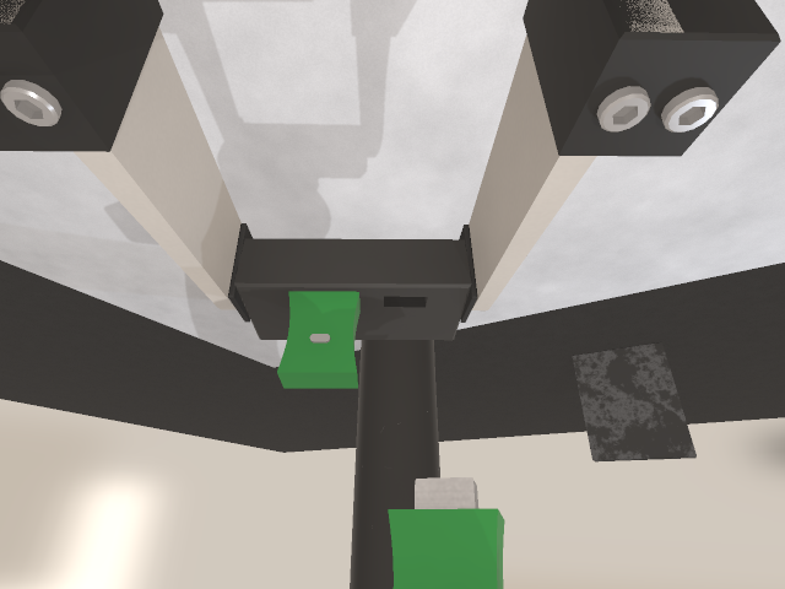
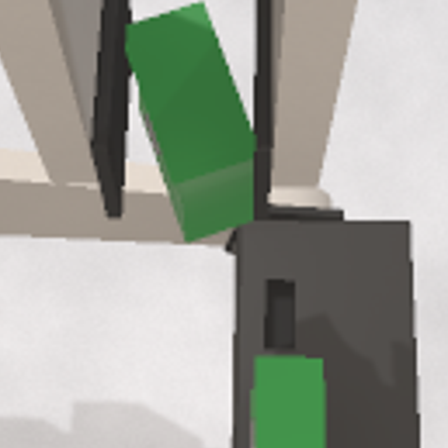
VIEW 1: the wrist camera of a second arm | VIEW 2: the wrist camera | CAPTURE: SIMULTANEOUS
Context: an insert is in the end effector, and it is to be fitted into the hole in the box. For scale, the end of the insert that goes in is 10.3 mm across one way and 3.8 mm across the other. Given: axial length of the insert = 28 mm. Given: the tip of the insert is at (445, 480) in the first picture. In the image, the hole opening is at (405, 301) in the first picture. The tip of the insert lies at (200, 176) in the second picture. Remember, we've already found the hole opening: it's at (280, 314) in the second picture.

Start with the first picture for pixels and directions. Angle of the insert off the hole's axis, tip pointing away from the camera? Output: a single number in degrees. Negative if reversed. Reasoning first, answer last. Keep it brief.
If it were straight, the insert would be seen about 79° from end-on
It's seen about 76° from end-on
Its tail end leans 79 - 76 = 3° toward the camera, so its tip points away from the camera
So: 3

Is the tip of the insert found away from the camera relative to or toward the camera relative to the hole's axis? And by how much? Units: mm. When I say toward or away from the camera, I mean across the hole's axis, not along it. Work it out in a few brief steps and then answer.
The first picture: tip at (445, 480), hole at (405, 301)
The second picture: tip at (200, 176), hole at (280, 314)
Let g be the gap along the axis, d the offset away from the first picture's camera, and s the offset to the right in the first picture
s ≈ 6.1 mm
In the first picture it looks 32.2 mm out along the axis: 0.83 g + 0.56 d - 0.02 s = 32.2
In the second picture it looks -13.1 mm across the axis (right is positive): 0.95 d - 0.32 s = -13.1
Solving: g = 46.9 mm, d = -11.7 mm
So: Toward, 11.7 mm

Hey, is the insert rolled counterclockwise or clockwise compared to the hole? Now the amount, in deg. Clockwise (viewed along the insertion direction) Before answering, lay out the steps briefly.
Across its tip, its midline runs from (419, 481) to (473, 479)
Matched to the hole, that would run from (418, 478) to (473, 482)
So it's rolled about 20° counterclockwise
So: Counterclockwise, 20 deg

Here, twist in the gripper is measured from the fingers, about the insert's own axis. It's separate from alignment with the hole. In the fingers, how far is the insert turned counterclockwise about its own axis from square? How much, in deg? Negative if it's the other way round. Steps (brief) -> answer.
Across its tip, its midline runs from (419, 481) to (473, 479)
Square in the fingers, that would run from (418, 478) to (473, 482)
So it's rolled about 20° counterclockwise
So: 20
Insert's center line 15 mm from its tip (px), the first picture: (449, 581)
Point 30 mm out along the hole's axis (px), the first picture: (410, 411)
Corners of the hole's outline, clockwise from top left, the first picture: (384, 296), (427, 296), (425, 307), (383, 307)
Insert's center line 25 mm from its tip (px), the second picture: (190, 101)
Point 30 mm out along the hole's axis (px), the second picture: (292, 256)
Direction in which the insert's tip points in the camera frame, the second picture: [0.00, 0.33, 0.94]
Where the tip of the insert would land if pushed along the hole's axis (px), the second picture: (202, 285)
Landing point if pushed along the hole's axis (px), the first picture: (427, 273)

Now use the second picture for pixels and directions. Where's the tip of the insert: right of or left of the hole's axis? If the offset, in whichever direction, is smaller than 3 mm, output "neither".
Left

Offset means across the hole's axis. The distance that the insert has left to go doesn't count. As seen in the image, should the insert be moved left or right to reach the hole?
Right
